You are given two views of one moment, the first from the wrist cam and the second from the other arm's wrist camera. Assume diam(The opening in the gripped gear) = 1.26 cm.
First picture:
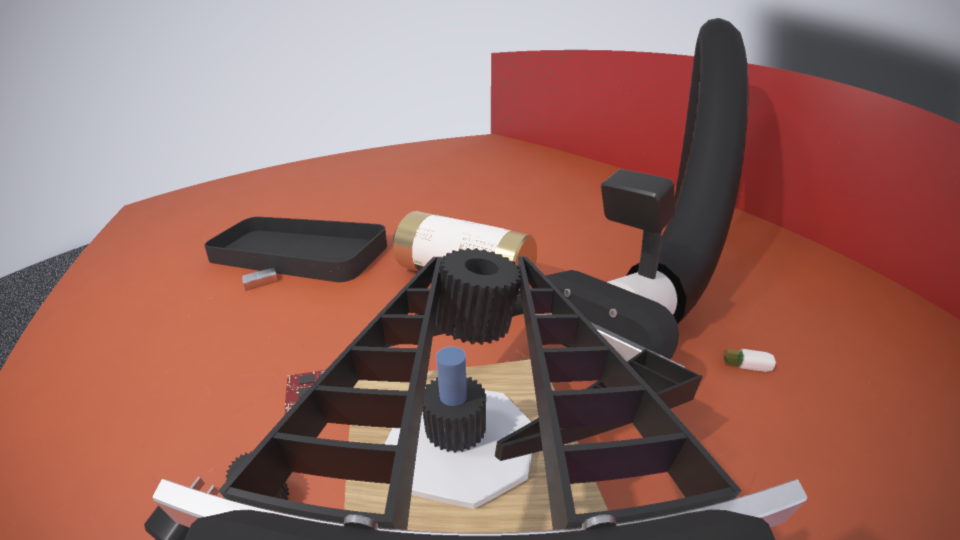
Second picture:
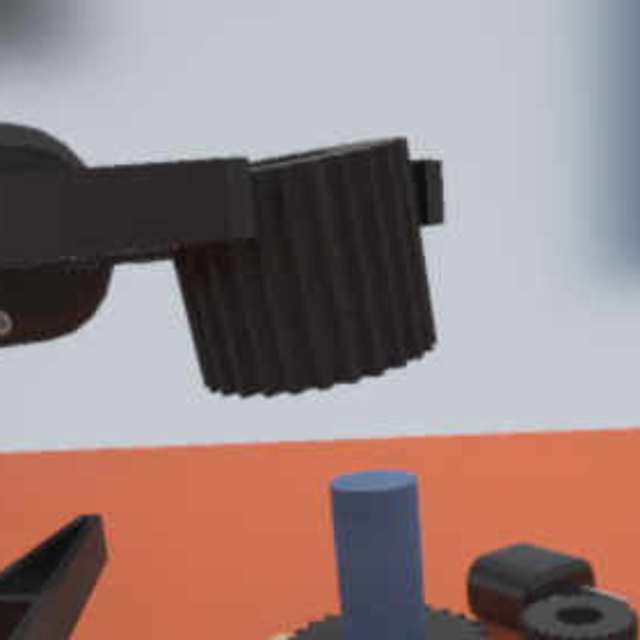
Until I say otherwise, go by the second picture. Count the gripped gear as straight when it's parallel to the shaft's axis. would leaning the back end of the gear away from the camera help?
yes

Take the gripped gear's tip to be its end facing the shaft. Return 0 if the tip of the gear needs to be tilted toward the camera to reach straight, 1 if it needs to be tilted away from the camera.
0

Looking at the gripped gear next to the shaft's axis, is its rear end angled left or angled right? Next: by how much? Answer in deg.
6° left

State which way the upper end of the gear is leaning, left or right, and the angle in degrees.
Left, 6 degrees

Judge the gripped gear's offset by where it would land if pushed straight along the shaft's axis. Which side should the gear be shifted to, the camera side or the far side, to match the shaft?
The far side, 7 mm.
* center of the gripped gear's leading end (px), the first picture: [472, 320]
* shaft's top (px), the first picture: [450, 355]
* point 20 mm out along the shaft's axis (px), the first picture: [448, 316]
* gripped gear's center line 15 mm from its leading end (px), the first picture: [477, 287]
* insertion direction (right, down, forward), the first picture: [0.00, 0.88, 0.47]
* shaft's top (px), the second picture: [372, 480]
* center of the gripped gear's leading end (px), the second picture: [320, 360]
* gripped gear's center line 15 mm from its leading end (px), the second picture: [296, 238]
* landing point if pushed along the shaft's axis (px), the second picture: [332, 495]
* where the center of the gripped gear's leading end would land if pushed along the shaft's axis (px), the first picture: [472, 355]

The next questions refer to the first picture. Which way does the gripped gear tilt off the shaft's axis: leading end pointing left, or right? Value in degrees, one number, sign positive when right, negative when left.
-9
